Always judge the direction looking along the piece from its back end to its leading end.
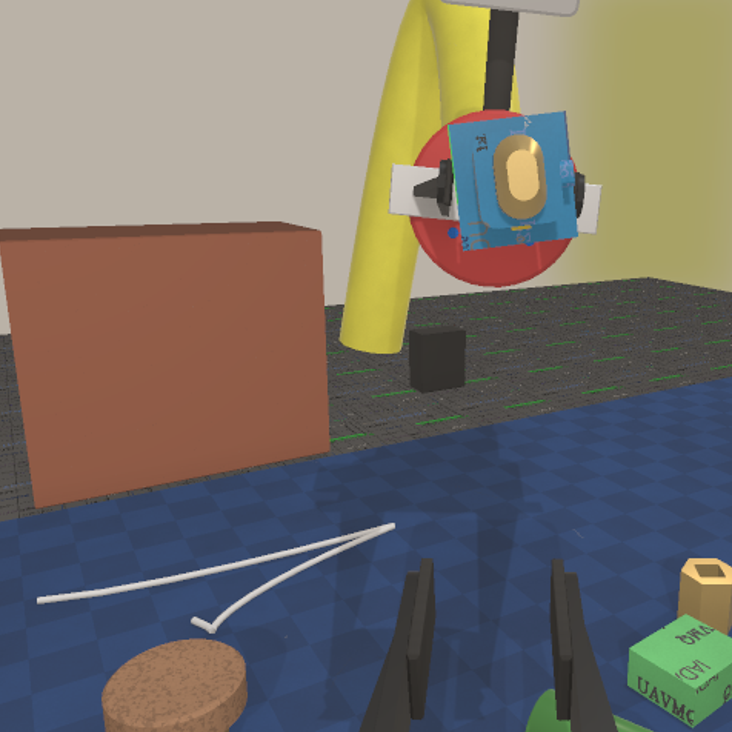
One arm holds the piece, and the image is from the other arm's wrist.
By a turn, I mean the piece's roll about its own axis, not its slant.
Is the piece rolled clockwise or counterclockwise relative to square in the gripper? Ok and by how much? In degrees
clockwise, 12°
